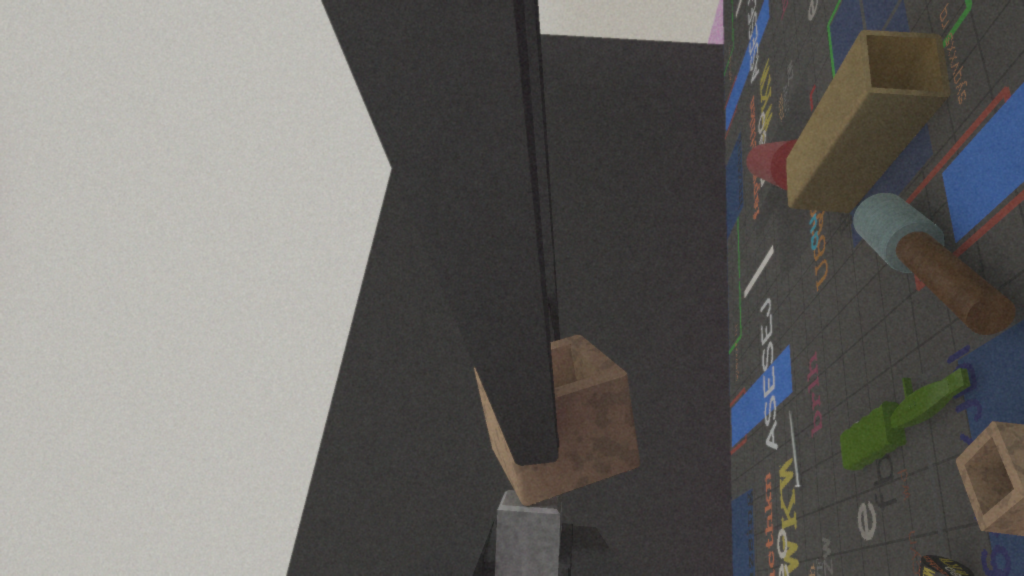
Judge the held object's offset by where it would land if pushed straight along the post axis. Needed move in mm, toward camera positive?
7 mm

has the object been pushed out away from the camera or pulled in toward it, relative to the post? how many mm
pushed out away from the camera, 7 mm

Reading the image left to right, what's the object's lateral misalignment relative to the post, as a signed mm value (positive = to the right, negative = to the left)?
+5 mm

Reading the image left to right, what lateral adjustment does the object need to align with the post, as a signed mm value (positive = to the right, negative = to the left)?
-5 mm

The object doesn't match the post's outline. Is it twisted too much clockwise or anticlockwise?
anticlockwise

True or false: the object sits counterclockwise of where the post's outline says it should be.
True.

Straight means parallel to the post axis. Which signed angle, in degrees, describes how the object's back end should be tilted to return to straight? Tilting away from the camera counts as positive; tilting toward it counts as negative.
+20°

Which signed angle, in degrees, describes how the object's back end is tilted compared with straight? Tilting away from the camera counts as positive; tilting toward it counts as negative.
-20°

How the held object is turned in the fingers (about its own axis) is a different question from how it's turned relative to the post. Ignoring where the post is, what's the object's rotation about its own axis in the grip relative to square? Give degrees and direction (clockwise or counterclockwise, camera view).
21° counterclockwise

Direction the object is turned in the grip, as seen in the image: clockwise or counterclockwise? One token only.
counterclockwise

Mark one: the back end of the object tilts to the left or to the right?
left
